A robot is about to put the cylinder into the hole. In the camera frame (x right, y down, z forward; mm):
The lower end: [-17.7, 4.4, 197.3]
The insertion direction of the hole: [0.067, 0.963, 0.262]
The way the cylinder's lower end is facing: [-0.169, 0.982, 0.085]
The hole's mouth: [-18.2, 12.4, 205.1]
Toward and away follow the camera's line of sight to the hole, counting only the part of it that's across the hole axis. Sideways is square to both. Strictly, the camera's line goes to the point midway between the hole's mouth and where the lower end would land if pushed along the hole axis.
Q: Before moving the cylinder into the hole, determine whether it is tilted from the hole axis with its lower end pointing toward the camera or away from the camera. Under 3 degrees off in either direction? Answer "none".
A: toward

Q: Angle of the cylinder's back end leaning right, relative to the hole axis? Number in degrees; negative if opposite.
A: 15

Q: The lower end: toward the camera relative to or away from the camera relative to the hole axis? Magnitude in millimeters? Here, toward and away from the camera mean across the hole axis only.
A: toward, 5.5 mm

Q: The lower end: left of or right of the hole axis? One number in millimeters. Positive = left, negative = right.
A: -0.5
